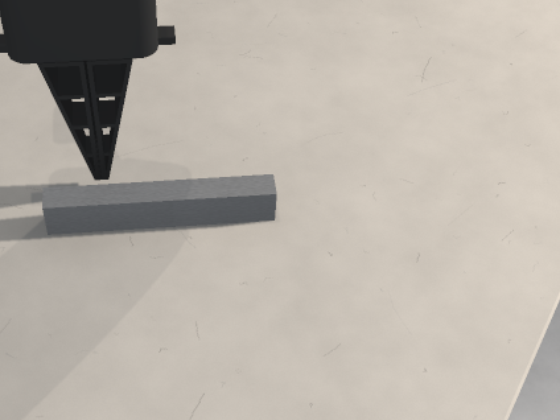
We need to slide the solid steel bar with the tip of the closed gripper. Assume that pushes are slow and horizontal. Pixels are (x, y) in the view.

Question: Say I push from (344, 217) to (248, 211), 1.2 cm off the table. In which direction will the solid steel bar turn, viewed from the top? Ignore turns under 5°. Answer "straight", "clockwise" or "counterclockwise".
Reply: straight
